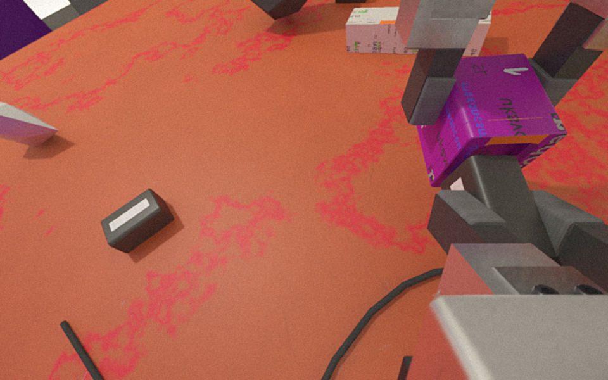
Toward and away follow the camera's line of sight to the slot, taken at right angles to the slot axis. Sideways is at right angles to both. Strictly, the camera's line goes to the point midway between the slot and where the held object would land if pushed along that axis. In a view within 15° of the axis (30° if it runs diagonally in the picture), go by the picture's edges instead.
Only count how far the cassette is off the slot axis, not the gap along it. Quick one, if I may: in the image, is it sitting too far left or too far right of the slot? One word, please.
left
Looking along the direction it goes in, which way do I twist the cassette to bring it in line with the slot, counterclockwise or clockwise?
Twist it 5° counterclockwise.
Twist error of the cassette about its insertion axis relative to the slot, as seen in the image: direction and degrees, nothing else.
clockwise 5°
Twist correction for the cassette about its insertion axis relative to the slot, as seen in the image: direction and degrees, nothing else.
counterclockwise 5°
